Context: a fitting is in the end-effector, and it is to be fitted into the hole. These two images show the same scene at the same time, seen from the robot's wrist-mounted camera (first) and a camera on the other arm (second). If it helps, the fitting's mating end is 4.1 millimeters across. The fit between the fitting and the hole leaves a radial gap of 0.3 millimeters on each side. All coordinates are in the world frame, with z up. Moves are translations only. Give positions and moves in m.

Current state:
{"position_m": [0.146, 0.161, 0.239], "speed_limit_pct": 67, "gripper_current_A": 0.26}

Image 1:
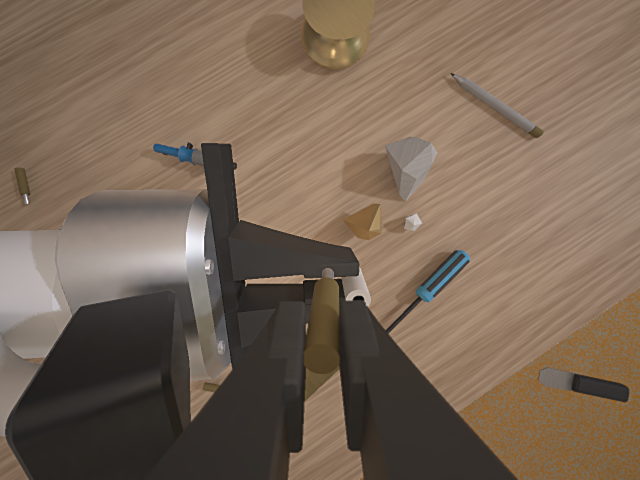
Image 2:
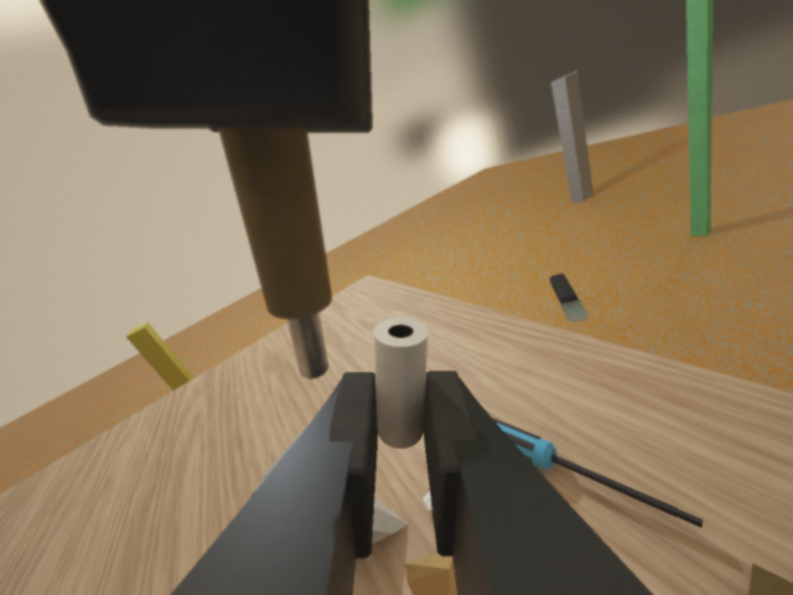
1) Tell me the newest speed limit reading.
67%

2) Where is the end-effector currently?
[0.146, 0.161, 0.239]

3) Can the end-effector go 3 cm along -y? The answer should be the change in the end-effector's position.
[0.000, -0.030, 0.000]
